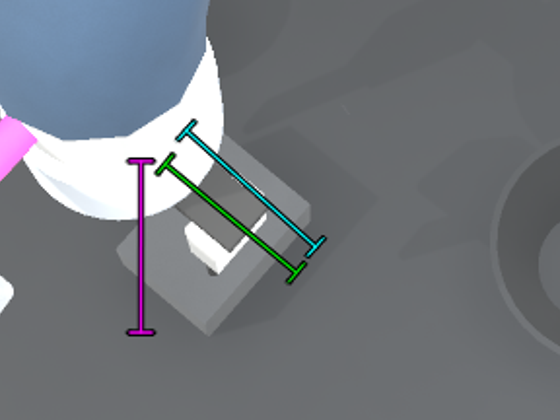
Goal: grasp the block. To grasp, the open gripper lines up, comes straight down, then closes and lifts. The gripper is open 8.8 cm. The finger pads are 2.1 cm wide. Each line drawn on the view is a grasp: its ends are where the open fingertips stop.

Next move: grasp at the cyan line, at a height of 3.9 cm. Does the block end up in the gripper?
No
